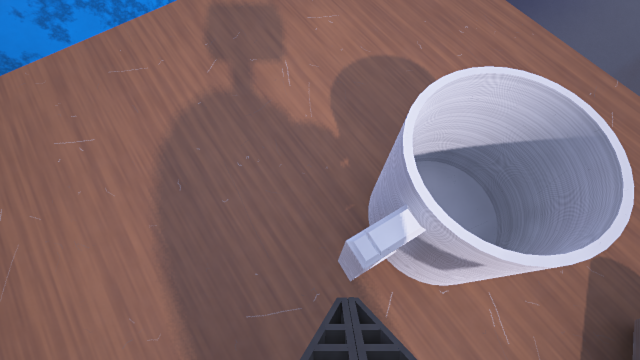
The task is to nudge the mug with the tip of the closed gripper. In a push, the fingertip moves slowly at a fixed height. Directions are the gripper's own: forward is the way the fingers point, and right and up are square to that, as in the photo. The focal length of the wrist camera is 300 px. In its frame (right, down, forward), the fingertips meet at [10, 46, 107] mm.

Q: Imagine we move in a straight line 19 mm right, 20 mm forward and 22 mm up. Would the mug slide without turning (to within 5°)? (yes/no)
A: no

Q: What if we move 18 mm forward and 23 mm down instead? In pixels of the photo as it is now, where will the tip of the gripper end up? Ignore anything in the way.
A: [341, 321]

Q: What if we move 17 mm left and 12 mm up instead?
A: [297, 280]
